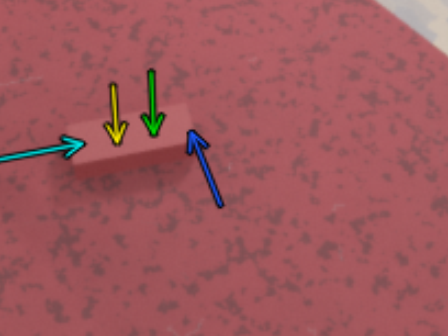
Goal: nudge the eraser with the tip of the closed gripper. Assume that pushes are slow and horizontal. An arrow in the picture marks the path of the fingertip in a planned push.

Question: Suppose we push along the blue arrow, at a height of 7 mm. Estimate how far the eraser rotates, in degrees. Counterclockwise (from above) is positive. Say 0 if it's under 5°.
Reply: 22
